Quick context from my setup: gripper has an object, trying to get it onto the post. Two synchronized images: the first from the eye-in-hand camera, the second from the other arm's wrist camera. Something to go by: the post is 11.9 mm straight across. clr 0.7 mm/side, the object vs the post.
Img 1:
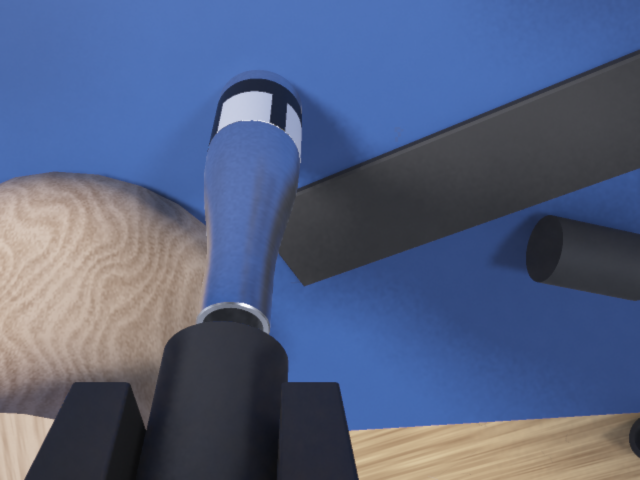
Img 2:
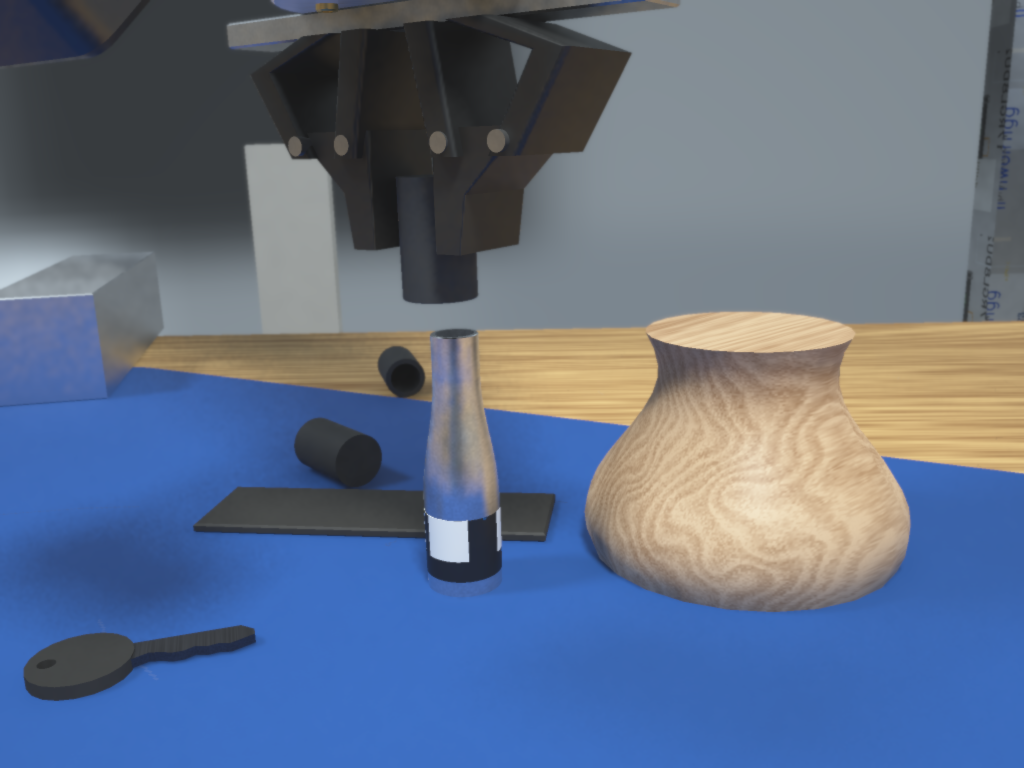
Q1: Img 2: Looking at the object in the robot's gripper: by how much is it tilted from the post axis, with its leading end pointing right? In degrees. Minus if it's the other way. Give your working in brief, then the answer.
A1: Leading end at (440, 297)
10 mm back along its center line: (438, 256)
If it were straight, that would be at (438, 256)
The difference has a component of 0.0 px left
At about 4.23 px/mm, that's 0.0 / 4.23 = 0.0 mm
Its tail end leans asin(0.0 / 10) = 0° that way
Answer: 0
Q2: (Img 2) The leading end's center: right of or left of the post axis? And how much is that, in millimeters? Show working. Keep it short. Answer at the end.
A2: Leading end at (440, 297), post at (454, 332)
Gap along the axis ≈ 9.3 mm
Pushed straight on, it lands at (442, 335)
Its miss has a component of 11.8 px left
Scale that way ≈ 4.11 px/mm
Offset = 11.8 / 4.11 = 2.9 mm
Answer: 2.9 mm left
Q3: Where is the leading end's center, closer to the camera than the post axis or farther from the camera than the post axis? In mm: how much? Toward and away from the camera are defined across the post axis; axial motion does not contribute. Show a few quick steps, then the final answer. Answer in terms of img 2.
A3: Img 2: leading end at (440, 297), post at (454, 332)
Img 1: leading end at (226, 359), post at (232, 327)
Let g be the gap along the axis, d the offset away from img 2's camera, and s the offset to the right in img 2
s ≈ -2.9 mm
In img 2 it looks 8.6 mm out along the axis: 0.98 g + 0.2 d = 8.6
In img 1 it looks -0.4 mm across the axis (right is positive): 0.75 d - 0.66 s = -0.4
Solving: g = 9.4 mm, d = -3.1 mm
Answer: 3.1 mm closer
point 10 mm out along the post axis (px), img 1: (226, 380)
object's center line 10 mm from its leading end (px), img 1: (218, 420)
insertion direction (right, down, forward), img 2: [0.03, 0.97, 0.25]
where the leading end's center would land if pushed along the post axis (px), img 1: (232, 310)
